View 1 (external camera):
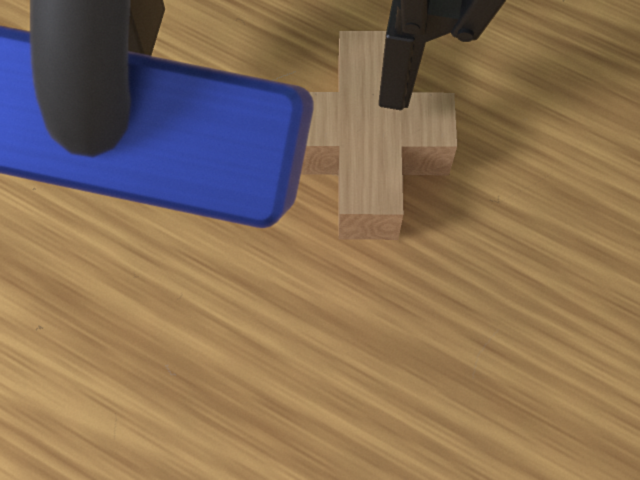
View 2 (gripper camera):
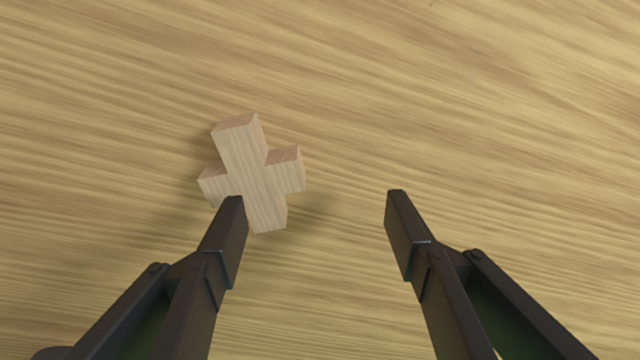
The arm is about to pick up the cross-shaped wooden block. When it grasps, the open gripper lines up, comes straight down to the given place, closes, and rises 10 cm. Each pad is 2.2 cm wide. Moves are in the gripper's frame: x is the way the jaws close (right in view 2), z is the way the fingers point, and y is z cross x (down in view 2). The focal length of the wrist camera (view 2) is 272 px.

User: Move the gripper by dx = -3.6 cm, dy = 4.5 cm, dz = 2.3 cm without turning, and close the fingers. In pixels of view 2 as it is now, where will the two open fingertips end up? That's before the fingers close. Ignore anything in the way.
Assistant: [212, 245] and [321, 240]

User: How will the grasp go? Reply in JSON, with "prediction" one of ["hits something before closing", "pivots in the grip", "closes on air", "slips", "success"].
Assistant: {"prediction": "closes on air"}
